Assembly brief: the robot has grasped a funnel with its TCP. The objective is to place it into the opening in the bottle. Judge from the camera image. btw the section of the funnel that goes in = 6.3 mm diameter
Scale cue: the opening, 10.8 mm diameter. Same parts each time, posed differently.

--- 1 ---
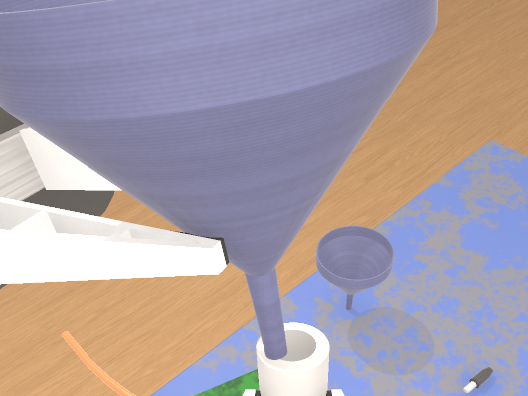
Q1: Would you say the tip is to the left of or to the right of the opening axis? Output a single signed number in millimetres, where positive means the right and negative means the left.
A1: -3.7
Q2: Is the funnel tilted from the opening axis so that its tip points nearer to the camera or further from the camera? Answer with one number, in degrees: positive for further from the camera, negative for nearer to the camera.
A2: -2
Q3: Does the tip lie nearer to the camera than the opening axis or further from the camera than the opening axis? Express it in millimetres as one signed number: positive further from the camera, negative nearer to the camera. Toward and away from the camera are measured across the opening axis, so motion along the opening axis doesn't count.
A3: -2.8
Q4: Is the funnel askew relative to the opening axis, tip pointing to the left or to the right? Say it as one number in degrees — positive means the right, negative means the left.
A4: 7
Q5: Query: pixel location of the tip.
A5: [276, 352]
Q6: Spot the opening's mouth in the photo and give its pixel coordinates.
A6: [292, 345]
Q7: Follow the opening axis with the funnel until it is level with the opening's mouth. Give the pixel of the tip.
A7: [276, 354]

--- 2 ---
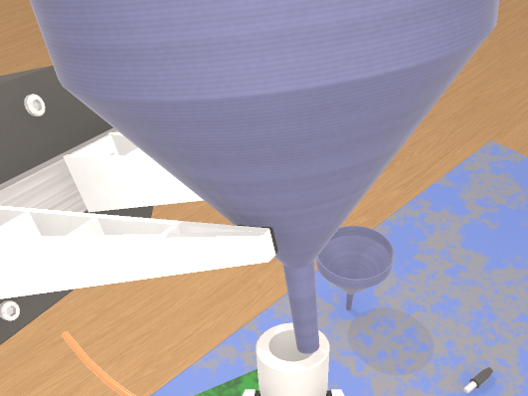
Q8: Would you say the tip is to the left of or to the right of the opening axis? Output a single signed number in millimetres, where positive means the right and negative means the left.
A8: 3.5
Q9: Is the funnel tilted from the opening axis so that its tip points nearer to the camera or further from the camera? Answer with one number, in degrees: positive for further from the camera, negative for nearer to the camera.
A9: -2
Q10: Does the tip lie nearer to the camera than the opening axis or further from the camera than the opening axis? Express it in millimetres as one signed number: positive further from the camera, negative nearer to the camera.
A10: -1.6
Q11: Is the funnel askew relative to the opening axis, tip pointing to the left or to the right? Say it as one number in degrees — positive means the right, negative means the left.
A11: 5
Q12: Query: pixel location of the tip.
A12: [308, 346]
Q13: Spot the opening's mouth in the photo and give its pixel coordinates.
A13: [292, 345]
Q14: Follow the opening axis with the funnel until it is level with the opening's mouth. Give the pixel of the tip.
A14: [308, 349]

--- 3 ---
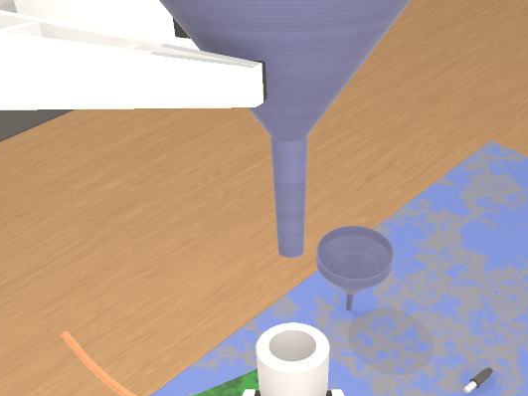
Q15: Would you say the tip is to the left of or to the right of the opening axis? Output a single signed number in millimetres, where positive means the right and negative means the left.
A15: 0.0
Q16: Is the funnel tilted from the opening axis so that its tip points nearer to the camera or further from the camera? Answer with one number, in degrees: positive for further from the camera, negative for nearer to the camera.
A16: 0
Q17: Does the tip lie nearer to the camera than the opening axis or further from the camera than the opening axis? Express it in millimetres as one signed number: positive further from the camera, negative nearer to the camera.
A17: 0.0
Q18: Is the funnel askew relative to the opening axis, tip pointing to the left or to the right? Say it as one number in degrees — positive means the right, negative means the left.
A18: 0
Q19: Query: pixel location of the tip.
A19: [291, 250]
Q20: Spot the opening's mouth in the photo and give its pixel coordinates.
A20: [292, 345]
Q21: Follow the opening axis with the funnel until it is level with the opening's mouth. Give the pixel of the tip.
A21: [292, 345]
